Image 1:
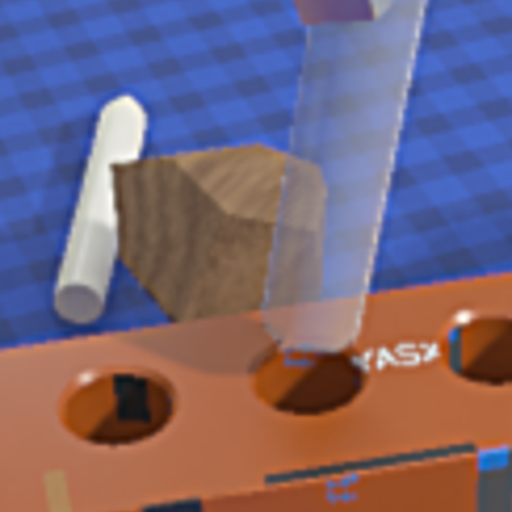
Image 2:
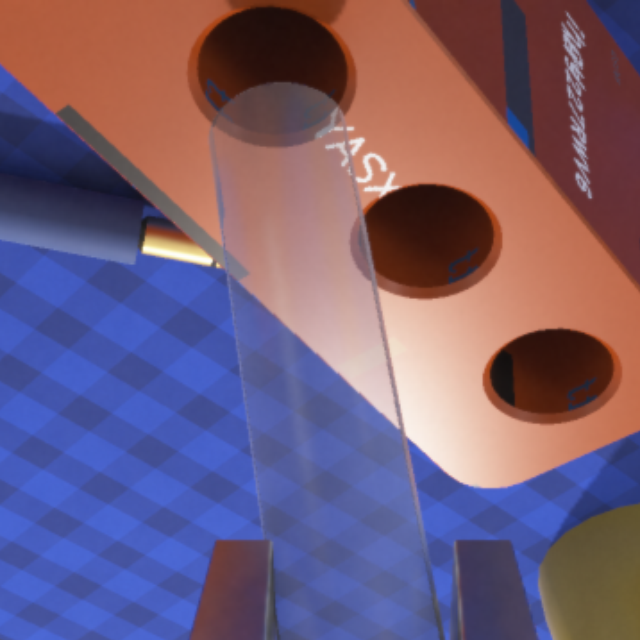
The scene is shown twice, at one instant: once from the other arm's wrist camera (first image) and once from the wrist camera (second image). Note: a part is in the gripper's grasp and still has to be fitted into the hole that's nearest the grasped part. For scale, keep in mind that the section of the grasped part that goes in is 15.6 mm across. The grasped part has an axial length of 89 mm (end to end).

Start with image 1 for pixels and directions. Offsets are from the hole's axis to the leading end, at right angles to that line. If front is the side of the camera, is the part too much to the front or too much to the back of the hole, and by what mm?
Too much to the back, 0.8 mm.
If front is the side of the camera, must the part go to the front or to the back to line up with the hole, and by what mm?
To the front, 0.8 mm.
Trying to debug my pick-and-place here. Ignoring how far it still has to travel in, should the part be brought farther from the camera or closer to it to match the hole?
Closer
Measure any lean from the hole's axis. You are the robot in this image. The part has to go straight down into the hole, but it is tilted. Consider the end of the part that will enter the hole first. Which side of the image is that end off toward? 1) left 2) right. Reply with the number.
1
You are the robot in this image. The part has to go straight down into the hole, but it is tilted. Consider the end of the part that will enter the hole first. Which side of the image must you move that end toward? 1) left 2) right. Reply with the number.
2
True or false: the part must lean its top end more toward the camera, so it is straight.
True
